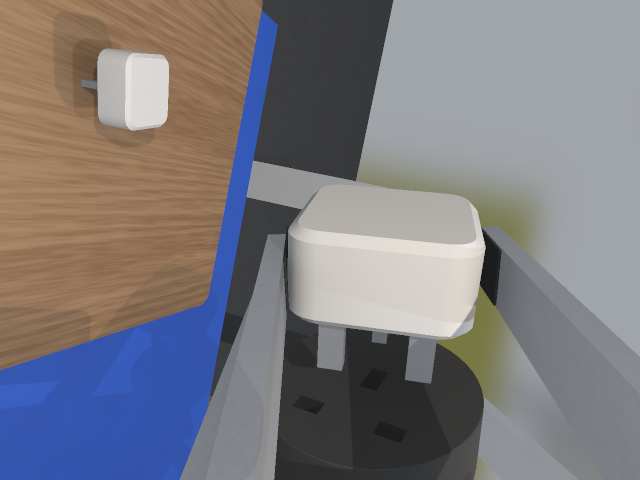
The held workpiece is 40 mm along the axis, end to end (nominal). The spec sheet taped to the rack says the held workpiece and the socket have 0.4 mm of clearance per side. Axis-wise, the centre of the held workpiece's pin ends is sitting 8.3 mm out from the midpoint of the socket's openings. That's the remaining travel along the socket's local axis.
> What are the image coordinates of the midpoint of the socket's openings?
(363, 395)

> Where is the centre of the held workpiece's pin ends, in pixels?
(377, 351)

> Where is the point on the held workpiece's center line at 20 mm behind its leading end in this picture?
(383, 284)

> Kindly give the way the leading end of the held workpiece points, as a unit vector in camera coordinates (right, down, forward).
[-0.04, 0.92, 0.38]

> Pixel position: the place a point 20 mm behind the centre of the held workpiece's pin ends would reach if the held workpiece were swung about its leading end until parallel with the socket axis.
(379, 284)

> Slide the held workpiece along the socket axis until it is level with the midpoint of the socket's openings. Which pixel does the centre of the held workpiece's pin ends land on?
(376, 376)

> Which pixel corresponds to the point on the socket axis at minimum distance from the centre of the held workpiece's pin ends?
(363, 368)

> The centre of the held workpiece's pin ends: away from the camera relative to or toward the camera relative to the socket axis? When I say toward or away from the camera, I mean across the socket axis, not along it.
Away

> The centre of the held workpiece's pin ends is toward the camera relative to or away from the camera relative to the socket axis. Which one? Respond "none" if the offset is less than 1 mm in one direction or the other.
Away

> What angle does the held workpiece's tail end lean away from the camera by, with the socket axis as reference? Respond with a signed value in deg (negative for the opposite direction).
1

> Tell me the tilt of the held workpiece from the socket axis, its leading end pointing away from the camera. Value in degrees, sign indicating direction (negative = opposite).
-1

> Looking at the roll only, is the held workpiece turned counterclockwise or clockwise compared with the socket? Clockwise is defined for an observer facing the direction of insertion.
Counterclockwise

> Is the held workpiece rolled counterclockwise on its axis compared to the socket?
Yes

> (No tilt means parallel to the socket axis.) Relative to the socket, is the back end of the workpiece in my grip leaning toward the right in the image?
Yes

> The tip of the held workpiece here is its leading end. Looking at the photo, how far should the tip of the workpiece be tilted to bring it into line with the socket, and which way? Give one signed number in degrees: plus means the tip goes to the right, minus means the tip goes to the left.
3°

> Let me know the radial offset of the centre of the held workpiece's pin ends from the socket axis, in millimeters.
8.8
